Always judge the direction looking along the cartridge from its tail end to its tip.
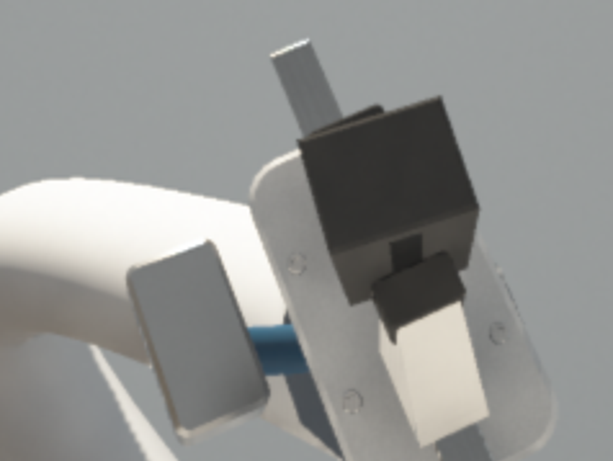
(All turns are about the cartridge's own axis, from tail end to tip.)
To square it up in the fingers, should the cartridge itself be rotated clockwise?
yes

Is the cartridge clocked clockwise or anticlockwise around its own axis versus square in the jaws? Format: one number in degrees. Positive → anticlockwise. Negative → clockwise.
+6
